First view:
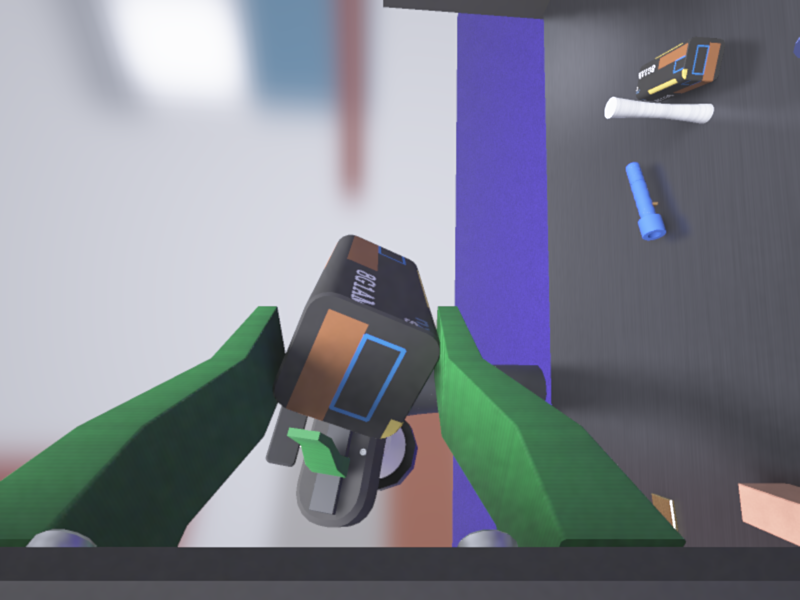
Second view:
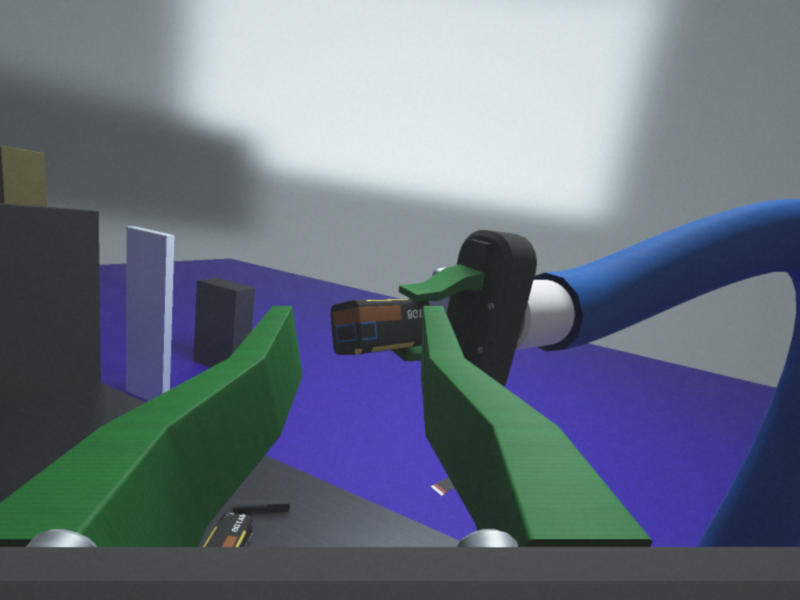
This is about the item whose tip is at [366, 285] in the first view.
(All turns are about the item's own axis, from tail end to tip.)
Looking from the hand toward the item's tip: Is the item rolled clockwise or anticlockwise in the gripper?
clockwise
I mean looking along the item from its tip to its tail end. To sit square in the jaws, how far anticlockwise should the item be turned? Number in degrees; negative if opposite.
-25
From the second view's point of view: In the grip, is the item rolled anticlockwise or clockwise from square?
anticlockwise
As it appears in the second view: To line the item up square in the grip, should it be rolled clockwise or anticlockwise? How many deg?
25° clockwise
